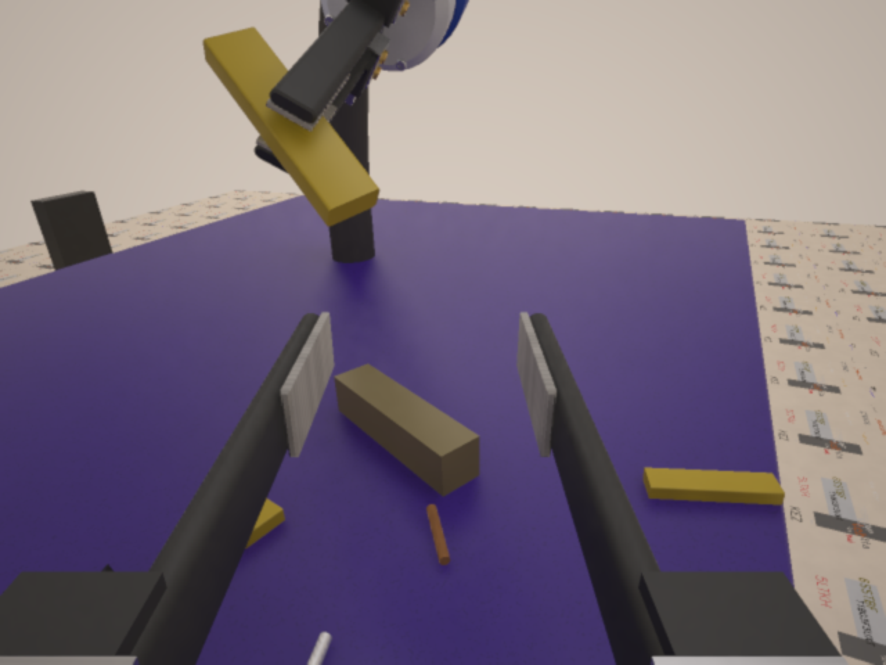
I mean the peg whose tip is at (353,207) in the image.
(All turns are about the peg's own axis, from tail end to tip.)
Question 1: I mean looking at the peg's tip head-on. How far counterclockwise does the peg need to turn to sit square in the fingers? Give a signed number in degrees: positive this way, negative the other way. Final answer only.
-16
